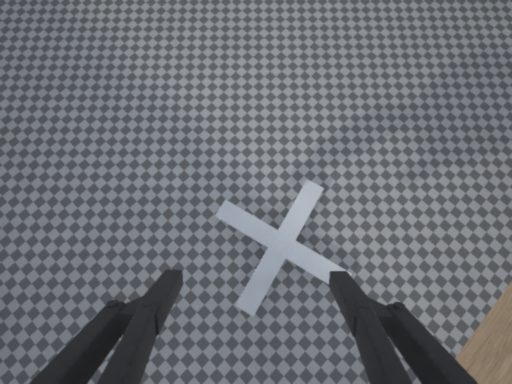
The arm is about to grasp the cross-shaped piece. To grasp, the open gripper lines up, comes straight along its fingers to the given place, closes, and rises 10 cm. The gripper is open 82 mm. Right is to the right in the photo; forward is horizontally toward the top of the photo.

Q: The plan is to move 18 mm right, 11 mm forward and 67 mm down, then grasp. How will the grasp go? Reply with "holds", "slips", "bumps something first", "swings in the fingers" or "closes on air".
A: bumps something first

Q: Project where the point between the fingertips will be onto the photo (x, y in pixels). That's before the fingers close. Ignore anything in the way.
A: [278, 258]

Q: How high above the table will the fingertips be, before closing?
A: 8 mm

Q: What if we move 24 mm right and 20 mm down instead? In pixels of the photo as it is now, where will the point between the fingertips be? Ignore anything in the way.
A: [293, 276]

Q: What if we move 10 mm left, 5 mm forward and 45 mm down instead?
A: [241, 266]

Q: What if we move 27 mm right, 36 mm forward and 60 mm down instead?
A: [289, 226]

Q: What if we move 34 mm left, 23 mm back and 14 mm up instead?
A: [186, 330]
